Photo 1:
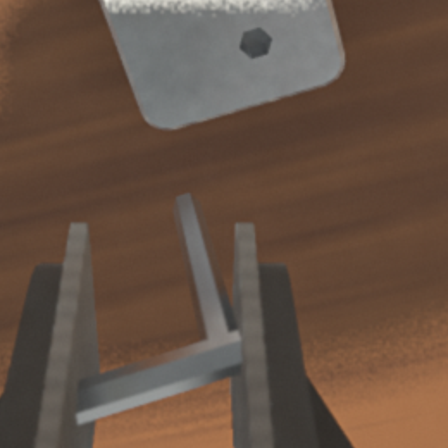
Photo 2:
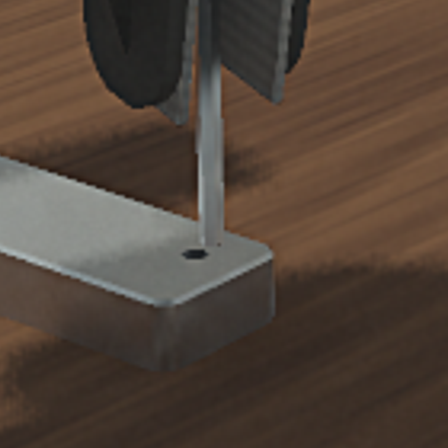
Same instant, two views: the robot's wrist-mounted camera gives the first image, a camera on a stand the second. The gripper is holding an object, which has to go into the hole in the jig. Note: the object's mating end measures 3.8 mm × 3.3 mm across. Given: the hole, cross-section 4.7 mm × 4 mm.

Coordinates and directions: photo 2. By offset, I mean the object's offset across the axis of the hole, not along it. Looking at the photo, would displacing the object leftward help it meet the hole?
Yes

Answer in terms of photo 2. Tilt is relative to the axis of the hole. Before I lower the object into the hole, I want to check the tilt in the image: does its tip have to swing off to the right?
No

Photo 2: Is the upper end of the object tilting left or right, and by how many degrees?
Left, 2 degrees

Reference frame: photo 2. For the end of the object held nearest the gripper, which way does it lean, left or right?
left

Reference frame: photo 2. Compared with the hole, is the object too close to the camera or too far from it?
Too close

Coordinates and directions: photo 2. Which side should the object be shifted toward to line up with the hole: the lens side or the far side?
the far side

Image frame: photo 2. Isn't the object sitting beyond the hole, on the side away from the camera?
No

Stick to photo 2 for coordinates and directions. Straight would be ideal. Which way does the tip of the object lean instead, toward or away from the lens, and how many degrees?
Toward the lens, 11°

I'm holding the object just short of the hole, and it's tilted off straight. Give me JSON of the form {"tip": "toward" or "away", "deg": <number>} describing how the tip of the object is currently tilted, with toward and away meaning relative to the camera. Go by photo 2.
{"tip": "toward", "deg": 11}
